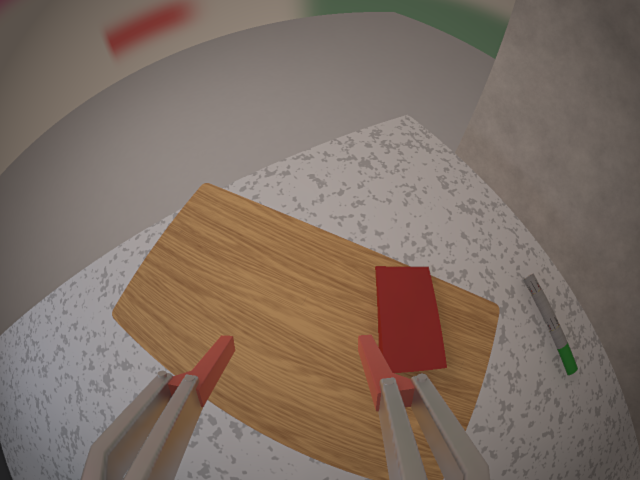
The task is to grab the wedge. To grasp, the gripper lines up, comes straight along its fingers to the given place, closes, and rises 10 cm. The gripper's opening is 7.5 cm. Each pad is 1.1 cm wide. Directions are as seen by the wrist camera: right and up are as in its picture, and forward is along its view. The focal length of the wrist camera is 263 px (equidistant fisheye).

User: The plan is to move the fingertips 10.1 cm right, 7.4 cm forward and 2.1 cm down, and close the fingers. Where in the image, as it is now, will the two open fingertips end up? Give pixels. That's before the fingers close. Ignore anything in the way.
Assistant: (374, 335) and (449, 326)

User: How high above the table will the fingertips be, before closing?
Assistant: 0.9 cm

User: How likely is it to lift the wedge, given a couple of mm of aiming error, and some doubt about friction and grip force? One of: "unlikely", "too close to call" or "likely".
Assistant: likely

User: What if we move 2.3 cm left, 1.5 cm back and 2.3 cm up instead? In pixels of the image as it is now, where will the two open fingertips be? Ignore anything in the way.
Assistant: (187, 311) and (320, 314)

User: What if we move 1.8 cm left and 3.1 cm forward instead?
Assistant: (224, 326) and (326, 327)

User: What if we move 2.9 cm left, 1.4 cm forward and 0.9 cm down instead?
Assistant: (202, 343) and (309, 347)

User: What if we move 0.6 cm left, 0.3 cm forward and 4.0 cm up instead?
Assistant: (223, 278) and (349, 277)

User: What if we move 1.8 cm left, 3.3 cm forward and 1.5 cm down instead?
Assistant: (226, 343) and (326, 345)

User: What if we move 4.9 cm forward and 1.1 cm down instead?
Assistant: (254, 333) and (348, 332)

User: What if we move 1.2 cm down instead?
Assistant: (236, 361) and (357, 361)

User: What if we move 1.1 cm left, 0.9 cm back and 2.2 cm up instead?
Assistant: (209, 312) and (341, 313)
